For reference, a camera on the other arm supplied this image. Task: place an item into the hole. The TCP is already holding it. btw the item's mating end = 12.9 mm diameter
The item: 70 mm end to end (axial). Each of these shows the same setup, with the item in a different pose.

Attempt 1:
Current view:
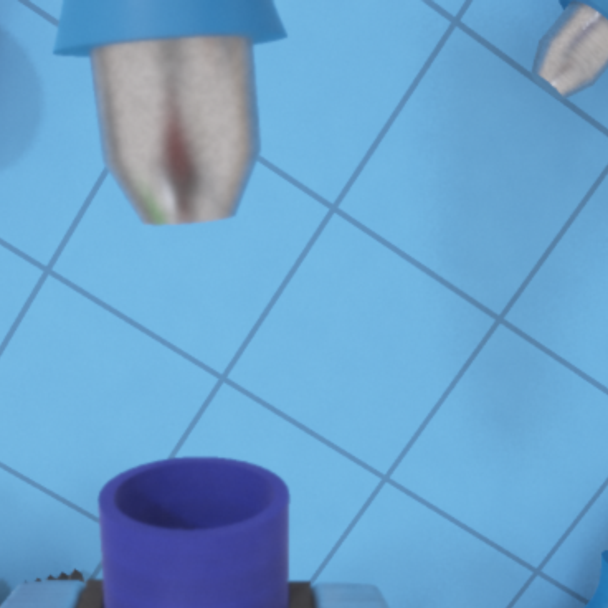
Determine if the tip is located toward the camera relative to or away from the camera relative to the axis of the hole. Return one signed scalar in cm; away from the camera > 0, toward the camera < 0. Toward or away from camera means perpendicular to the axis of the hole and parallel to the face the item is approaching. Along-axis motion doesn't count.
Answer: 0.0
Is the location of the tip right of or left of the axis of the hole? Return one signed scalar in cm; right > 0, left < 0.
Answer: 0.0
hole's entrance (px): (194, 493)
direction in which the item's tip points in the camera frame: [0.07, 0.95, 0.29]
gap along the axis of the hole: 2.5 cm

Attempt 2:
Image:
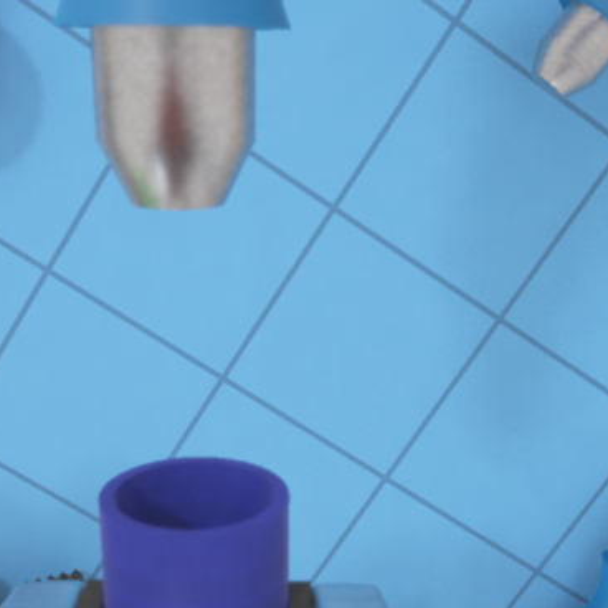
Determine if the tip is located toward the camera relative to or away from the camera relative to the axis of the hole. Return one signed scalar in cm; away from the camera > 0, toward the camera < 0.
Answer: 0.0
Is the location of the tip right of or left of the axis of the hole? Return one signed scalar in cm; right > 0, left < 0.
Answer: -0.1
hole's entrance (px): (194, 493)
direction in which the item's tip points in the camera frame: [-0.01, 0.94, 0.35]
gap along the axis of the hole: 2.6 cm

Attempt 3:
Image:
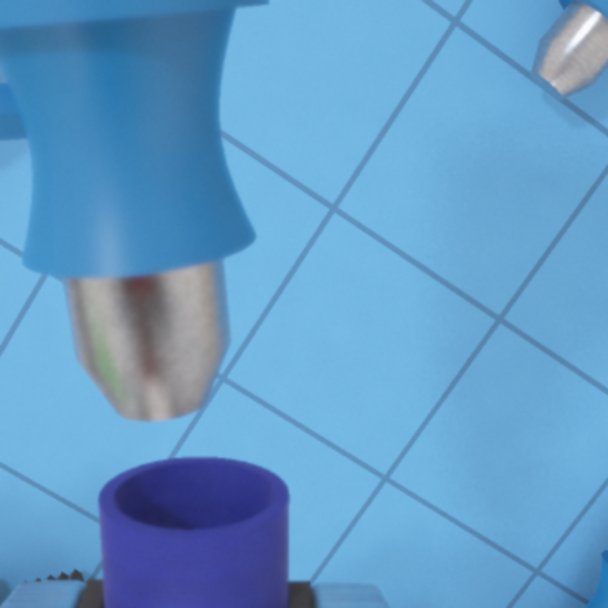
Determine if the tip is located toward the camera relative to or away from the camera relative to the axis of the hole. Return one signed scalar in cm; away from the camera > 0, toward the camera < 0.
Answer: -0.4
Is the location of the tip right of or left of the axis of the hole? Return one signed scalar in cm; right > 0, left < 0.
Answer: -0.3
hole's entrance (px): (194, 493)
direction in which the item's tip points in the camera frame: [0.07, 0.92, 0.39]
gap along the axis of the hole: 1.0 cm

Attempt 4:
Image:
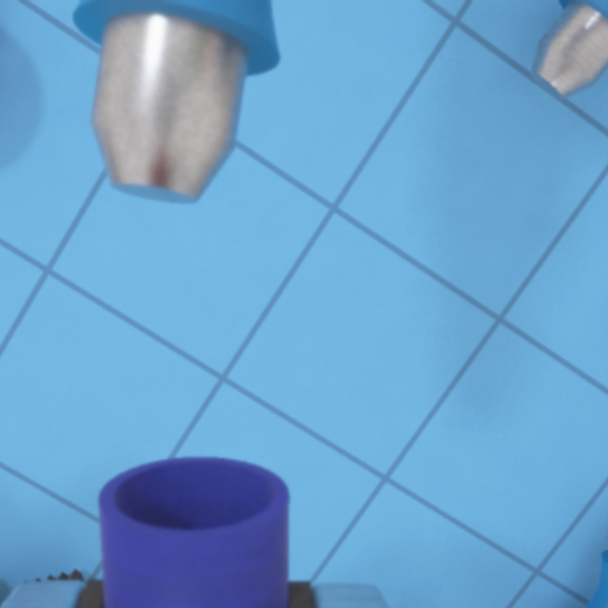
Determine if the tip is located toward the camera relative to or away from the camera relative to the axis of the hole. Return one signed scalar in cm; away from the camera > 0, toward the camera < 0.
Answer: 0.7
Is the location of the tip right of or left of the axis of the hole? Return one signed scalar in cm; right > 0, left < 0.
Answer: -0.3
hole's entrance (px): (194, 493)
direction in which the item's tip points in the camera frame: [-0.16, 0.99, 0.04]
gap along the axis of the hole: 2.6 cm

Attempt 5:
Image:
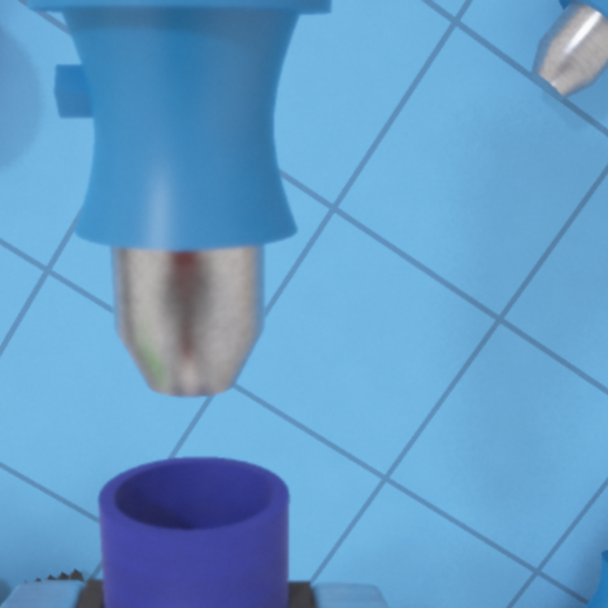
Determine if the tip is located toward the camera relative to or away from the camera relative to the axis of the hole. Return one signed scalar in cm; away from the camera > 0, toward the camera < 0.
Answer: 0.0
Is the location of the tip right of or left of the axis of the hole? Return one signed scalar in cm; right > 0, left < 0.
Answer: 0.0
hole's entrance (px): (194, 493)
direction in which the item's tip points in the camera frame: [-0.01, 0.94, 0.35]
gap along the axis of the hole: 1.1 cm

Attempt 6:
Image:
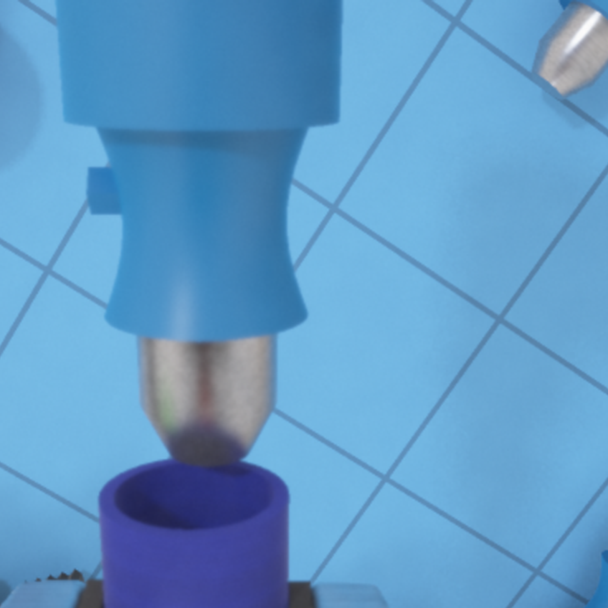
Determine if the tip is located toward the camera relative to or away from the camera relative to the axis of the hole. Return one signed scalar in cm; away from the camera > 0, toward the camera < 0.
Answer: 0.5
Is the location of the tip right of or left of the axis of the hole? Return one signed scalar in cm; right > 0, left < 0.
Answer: 0.2
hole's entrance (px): (194, 493)
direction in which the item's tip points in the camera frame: [-0.01, 0.94, 0.35]
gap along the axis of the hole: 0.2 cm

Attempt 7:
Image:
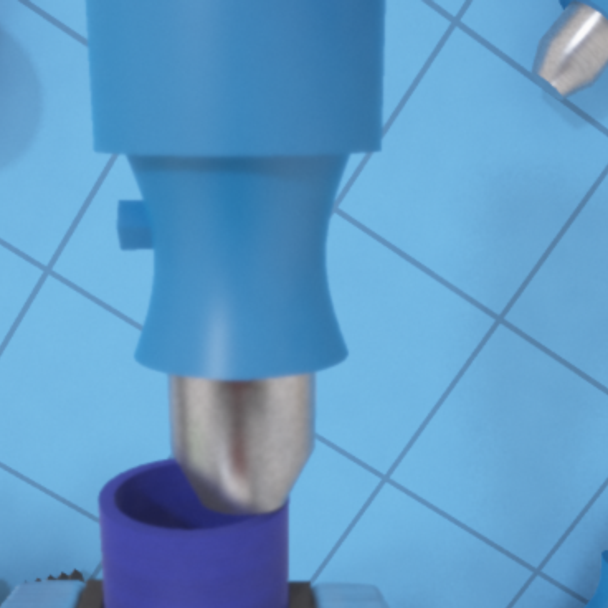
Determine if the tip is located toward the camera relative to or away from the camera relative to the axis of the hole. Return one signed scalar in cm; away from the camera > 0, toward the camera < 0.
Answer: -0.2
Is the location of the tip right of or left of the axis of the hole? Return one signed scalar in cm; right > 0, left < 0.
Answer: 0.4
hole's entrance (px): (194, 493)
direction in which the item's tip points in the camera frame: [0.00, 0.96, 0.29]
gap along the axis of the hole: 0.0 cm

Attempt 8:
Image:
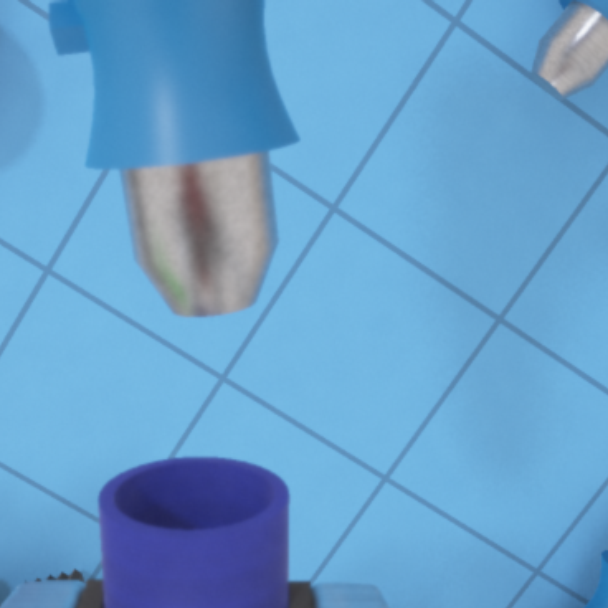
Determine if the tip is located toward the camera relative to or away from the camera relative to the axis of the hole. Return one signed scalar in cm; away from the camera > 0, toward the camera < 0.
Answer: 0.4
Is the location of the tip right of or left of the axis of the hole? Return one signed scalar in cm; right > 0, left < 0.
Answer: 0.2
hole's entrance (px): (194, 493)
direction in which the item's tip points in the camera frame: [0.11, 0.93, 0.35]
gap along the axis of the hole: 1.7 cm
